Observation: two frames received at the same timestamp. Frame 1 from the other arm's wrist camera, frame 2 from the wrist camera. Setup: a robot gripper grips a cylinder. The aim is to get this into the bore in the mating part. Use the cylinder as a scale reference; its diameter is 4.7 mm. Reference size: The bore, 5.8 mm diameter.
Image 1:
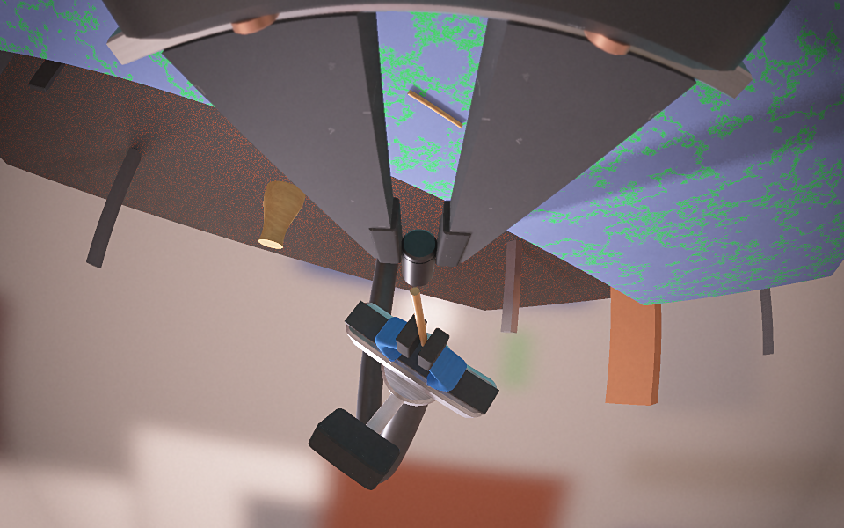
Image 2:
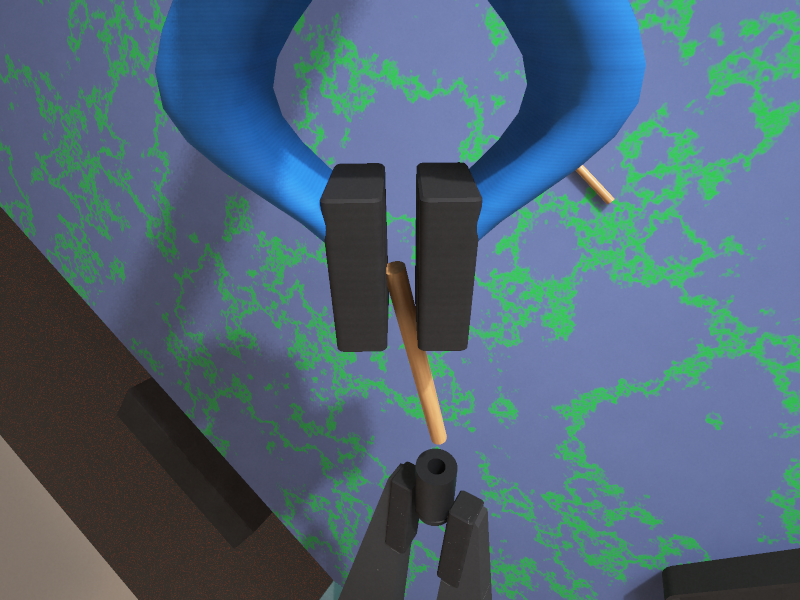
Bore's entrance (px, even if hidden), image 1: (417, 272)
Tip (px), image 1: (414, 291)
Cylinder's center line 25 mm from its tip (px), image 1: (419, 316)
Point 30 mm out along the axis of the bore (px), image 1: (416, 298)
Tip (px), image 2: (438, 437)
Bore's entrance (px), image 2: (436, 466)
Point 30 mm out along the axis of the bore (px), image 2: (440, 400)
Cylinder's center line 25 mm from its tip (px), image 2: (424, 381)
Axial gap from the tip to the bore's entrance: 17 mm
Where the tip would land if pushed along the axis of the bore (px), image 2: (436, 472)
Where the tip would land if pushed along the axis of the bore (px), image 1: (415, 276)
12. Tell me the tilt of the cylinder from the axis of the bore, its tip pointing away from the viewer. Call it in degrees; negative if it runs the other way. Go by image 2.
+6.2
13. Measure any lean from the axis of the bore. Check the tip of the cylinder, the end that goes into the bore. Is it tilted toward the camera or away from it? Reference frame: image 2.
Away from it
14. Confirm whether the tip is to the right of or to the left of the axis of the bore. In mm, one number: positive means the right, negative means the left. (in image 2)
0
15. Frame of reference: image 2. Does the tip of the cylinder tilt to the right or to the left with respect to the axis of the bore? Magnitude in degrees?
Right, 10.5 deg
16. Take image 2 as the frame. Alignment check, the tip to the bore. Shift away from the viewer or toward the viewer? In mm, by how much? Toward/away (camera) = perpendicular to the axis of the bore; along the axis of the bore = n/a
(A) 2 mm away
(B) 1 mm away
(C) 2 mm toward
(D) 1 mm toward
A
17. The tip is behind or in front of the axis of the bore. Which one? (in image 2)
In front
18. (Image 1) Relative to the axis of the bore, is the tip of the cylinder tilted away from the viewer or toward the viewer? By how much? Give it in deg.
Away, 10.0 deg
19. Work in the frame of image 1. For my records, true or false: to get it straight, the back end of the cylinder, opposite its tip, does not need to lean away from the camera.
False
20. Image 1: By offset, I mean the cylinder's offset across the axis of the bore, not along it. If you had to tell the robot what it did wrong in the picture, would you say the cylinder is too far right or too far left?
I'd say it's too far left.
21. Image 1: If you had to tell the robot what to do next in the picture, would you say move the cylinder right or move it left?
I'd say move it right.
